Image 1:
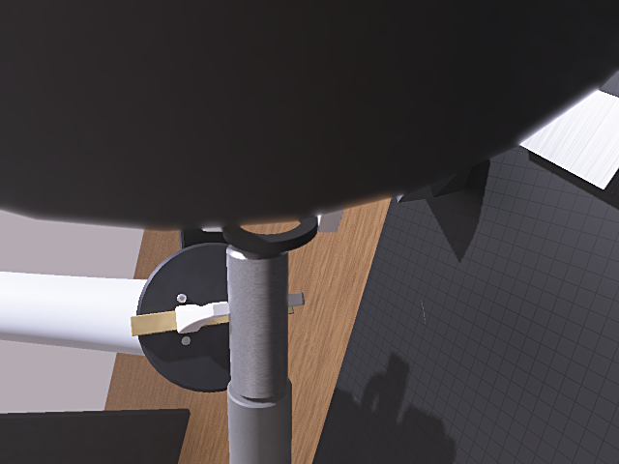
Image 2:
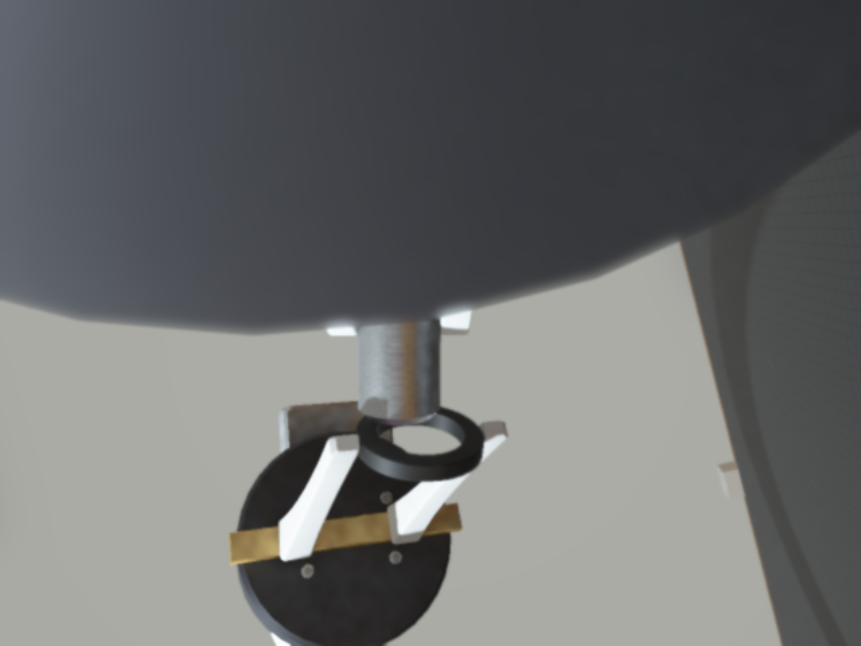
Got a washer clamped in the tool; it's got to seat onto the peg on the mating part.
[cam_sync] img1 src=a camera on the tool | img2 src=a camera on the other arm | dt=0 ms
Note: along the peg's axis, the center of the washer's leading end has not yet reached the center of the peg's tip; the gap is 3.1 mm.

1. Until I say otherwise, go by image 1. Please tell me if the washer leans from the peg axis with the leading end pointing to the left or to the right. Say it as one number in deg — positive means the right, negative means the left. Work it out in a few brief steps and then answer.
Leading end at (270, 229)
10 mm back along its center line: (269, 201)
If it were straight, that would be at (270, 199)
The difference has a component of 1.4 px to the left
At about 3.18 px/mm, that's 1.4 / 3.18 = 0.4 mm
Its back end leans asin(0.4 / 10) = 2° that way, so its leading end points to the right
=> 2
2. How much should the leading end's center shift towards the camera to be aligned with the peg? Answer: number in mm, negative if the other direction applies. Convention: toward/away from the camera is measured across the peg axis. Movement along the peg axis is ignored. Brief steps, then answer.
Leading end at (270, 229), peg at (257, 242)
Gap along the axis ≈ 3.1 mm
Pushed straight on, it lands at (270, 238)
Its miss has a component of 4.2 px further from the camera
Scale that way ≈ 1.0 px/mm
Offset = 4.2 / 1.0 = 4.2 mm
=> 4.2
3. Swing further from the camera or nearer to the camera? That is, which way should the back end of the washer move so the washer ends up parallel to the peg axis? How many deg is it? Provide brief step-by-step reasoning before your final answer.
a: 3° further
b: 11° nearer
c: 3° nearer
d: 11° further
If it were straight, the washer would be seen about 72° from end-on
It's seen about 61° from end-on
Its back end leans 72 - 61 = 11° nearer to the camera, so its leading end points further from the camera
=> d
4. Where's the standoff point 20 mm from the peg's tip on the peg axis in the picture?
(256, 180)
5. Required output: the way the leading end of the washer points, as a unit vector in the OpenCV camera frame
[0.01, 0.88, 0.48]
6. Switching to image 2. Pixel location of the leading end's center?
(420, 431)
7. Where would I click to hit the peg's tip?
(399, 415)
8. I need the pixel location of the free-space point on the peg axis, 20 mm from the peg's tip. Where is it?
(400, 493)
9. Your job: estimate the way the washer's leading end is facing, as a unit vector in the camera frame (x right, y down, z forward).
[0.09, -0.94, -0.33]
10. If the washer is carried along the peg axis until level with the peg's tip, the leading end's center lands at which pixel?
(420, 418)
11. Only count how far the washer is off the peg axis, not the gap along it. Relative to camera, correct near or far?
Far
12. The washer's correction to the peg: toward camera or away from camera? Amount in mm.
Away from camera, 3.2 mm.
